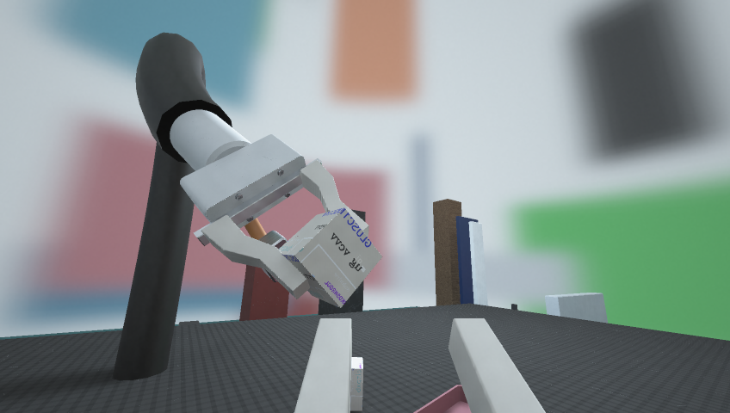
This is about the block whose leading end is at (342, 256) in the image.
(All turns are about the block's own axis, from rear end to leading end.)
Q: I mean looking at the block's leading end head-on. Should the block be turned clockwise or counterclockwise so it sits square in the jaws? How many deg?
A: 5° clockwise
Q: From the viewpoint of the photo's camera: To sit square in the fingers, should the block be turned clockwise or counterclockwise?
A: clockwise
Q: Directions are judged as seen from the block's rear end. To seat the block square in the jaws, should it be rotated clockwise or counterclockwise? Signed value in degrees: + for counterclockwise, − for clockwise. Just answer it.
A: +5
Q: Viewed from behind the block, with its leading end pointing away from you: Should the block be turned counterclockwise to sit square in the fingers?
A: yes
